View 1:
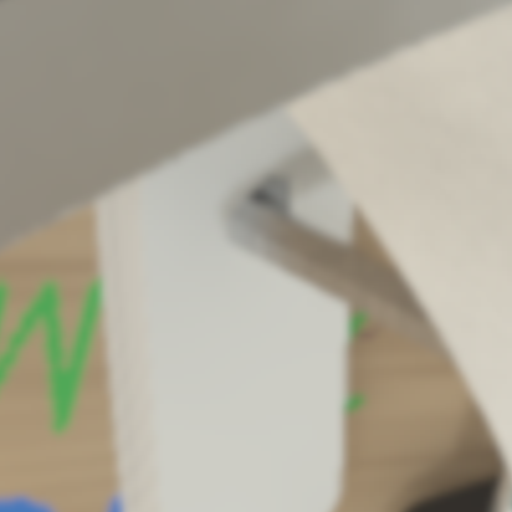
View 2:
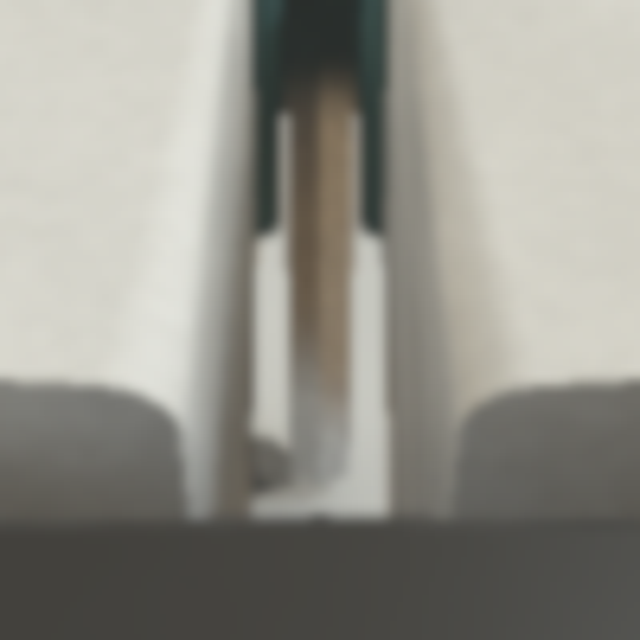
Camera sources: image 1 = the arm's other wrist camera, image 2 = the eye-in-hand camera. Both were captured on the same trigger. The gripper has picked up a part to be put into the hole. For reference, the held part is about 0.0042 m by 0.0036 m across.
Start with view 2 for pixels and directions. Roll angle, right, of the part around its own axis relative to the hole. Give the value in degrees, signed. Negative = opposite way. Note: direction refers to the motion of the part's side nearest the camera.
3.6
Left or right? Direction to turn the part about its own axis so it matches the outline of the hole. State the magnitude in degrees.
3.6 deg left
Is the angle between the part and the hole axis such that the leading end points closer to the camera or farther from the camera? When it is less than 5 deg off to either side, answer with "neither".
neither
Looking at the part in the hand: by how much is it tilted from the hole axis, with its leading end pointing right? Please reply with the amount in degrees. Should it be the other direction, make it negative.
6.1
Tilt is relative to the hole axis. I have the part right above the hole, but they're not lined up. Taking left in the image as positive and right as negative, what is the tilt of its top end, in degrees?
6.1°
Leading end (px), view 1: (243, 220)
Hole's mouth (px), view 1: (270, 203)
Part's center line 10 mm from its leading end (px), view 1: (338, 268)
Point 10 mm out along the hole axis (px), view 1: (353, 253)
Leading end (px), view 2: (319, 463)
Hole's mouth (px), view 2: (258, 464)
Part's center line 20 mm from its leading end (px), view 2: (319, 262)
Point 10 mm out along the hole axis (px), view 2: (273, 373)
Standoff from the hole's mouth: 1.4 mm
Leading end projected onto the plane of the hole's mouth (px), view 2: (317, 475)
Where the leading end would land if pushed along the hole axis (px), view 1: (232, 213)
